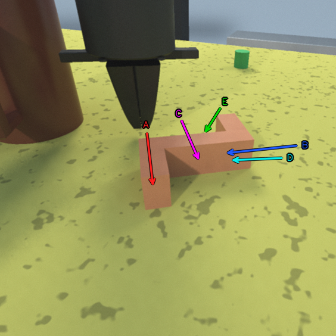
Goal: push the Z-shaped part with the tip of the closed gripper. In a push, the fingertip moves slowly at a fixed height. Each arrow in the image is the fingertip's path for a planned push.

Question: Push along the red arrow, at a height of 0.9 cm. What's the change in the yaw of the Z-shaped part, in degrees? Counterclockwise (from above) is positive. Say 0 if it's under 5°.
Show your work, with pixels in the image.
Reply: The push goes from (146, 133) to (152, 183).
In the image, it goes mostly down.
The center of mass is at (196, 154).
The push's line passes left of the center of mass.
Pushing down, left of the center of mass, turns it counterclockwise.
Answer: 41
